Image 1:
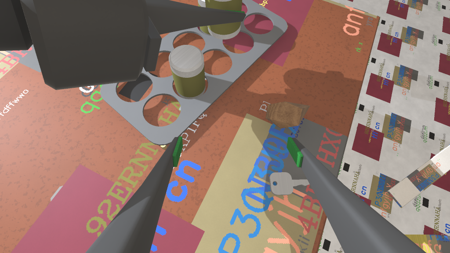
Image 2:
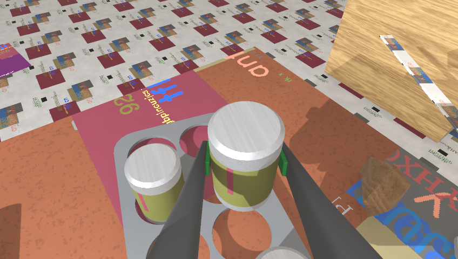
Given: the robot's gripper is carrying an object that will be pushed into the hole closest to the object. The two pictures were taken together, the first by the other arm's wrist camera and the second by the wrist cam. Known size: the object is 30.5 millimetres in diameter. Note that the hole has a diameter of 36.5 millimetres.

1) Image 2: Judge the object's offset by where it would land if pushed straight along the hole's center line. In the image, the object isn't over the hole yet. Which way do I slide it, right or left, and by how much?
Right, 2.8 mm

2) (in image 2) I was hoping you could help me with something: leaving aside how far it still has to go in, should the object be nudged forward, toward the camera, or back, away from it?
forward

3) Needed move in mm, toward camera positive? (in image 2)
9.1 mm

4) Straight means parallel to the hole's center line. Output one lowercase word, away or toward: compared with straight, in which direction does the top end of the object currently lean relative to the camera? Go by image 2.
toward
